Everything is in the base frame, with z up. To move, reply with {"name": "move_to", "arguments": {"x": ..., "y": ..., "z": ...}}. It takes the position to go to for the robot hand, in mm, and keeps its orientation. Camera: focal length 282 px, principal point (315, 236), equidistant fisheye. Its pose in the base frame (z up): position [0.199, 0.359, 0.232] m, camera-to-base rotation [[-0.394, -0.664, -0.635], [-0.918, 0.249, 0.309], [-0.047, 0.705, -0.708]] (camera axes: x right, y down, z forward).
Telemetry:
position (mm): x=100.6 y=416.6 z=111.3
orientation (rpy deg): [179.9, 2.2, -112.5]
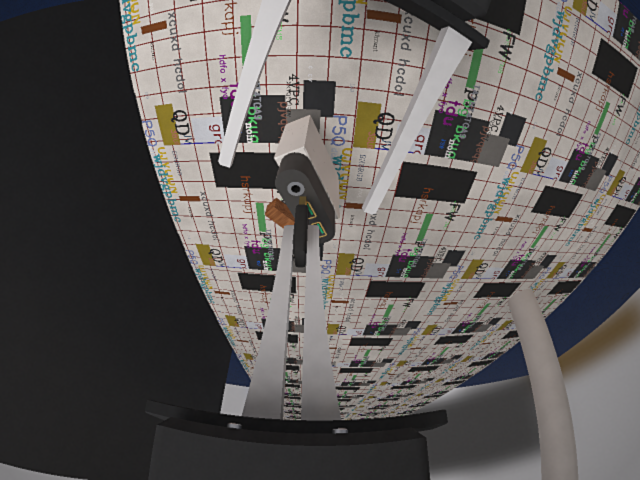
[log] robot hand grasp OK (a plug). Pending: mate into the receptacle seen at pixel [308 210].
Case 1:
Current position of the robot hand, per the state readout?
x=100.6 y=416.6 z=111.3
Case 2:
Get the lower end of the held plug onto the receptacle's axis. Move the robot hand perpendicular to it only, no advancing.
{"name": "move_to", "arguments": {"x": 93.1, "y": 416.7, "z": 111.3}}
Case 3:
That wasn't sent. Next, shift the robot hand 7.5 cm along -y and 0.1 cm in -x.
{"name": "move_to", "arguments": {"x": 99.6, "y": 341.6, "z": 111.3}}
